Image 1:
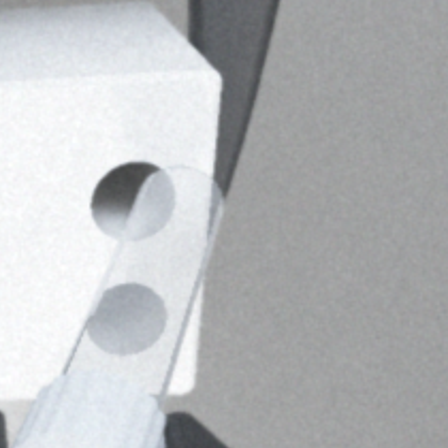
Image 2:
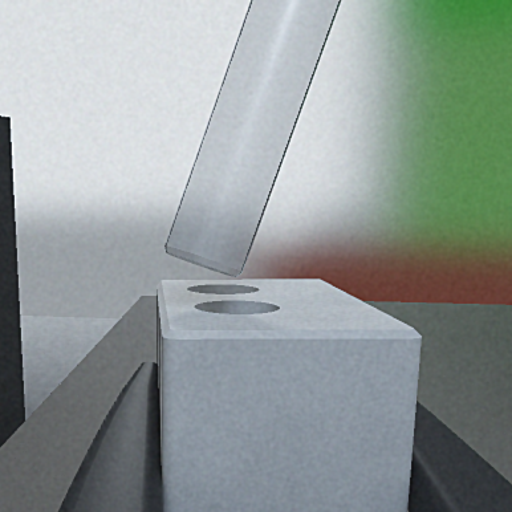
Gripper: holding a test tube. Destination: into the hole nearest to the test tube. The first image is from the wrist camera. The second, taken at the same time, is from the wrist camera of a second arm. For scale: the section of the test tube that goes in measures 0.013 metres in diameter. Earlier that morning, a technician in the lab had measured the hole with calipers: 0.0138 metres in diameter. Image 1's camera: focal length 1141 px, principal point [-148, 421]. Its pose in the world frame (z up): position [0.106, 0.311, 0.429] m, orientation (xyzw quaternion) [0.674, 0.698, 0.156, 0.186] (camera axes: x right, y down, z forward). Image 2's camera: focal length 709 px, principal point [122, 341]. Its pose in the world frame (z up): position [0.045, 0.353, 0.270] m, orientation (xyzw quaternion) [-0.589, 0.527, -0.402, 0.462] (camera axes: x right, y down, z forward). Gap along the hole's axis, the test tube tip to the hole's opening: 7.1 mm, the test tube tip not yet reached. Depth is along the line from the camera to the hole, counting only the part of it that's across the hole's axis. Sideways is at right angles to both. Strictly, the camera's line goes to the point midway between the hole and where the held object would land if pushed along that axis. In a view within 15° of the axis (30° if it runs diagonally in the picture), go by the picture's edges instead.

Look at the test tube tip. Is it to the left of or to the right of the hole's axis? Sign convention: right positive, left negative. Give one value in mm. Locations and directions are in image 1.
6.4
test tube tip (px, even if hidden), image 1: [180, 202]
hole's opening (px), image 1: [132, 202]
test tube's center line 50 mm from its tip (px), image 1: [115, 378]
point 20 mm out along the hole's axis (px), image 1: [155, 247]
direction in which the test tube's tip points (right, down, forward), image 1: [0.37, -0.58, 0.73]
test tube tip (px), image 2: [201, 265]
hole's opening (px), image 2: [236, 307]
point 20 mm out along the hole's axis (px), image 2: [239, 181]
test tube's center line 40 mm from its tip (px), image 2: [289, 17]
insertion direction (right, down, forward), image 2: [0.01, 0.98, 0.21]
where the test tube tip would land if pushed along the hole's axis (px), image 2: [200, 309]
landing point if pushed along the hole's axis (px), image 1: [172, 187]
